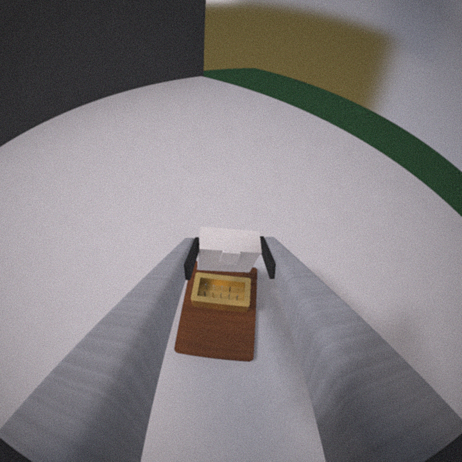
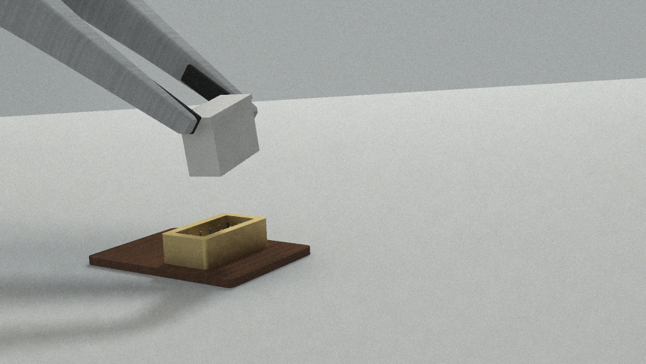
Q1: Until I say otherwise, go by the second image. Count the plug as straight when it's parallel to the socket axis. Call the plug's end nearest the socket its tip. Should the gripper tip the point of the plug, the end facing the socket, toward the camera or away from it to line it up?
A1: Toward the camera
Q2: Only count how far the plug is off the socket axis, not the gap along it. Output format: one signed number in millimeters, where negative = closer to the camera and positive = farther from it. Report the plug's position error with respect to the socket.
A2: -4
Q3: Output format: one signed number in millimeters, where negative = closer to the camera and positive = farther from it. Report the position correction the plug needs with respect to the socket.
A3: 4
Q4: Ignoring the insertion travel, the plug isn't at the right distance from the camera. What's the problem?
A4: It's too close to the camera.
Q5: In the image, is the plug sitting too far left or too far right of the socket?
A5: Right
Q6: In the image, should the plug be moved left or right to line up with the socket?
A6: Left
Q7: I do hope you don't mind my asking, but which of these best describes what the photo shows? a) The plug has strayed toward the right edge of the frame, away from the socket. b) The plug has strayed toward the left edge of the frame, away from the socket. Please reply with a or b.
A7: a
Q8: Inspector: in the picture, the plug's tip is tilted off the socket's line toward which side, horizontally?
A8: Right
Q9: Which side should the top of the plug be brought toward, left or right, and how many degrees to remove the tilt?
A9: Right, 6°
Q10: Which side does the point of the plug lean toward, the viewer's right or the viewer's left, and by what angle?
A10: The viewer's right, 6°
